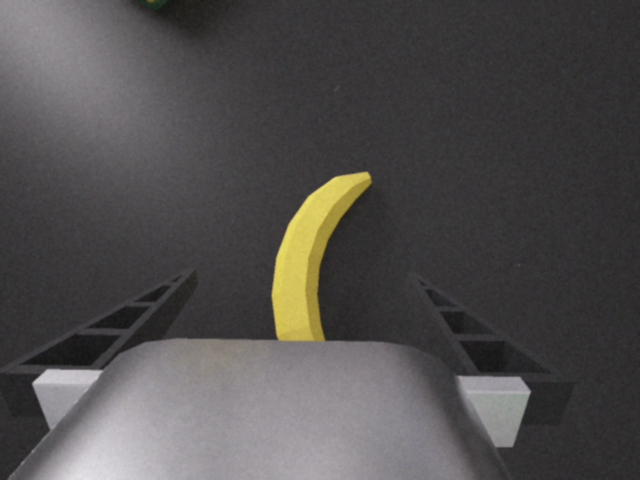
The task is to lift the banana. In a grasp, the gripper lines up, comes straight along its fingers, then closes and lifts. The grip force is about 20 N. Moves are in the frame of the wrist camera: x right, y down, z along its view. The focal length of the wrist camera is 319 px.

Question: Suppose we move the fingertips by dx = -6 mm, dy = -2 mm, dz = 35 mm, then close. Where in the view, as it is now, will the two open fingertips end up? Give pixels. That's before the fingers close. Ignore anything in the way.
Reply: (208, 266) and (379, 269)

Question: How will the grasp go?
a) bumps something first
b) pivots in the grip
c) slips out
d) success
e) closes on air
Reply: d

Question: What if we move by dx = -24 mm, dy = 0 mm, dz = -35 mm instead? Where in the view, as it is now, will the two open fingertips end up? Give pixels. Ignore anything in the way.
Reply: (105, 287) and (368, 291)

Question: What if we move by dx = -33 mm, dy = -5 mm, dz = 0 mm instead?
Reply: (133, 268) and (340, 271)

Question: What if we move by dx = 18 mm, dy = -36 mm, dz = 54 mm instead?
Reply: (252, 216) and (409, 218)
